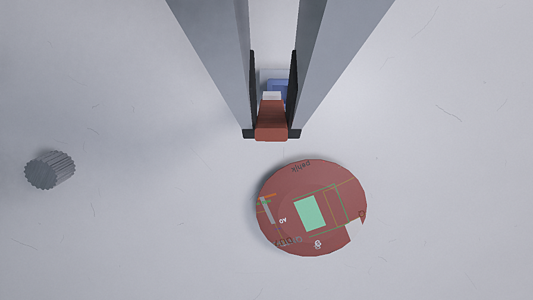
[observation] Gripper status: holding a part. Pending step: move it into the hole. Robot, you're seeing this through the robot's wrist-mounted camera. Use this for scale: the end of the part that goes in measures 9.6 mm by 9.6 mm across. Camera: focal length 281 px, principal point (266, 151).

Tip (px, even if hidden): (271, 99)
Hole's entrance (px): (281, 94)
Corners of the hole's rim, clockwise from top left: (272, 85), (290, 85), (289, 103), (271, 103)
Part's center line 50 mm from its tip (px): (271, 127)
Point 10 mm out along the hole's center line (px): (281, 97)

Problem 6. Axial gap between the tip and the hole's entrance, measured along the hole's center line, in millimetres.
Can't tell exactly when looking along the axis: probably 4 to 23 mm. A look from the side would help.
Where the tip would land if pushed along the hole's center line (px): (272, 96)
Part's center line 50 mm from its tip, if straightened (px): (271, 119)

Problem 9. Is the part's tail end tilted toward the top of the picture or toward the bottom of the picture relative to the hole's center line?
Down

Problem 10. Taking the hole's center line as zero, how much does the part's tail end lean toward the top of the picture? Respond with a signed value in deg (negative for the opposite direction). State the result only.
-3
